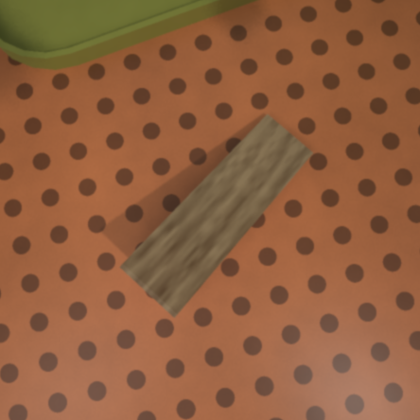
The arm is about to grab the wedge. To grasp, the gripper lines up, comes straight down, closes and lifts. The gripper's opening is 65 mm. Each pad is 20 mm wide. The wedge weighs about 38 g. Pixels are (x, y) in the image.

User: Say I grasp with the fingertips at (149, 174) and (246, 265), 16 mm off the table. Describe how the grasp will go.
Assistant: It's held firmly, and lifts cleanly.
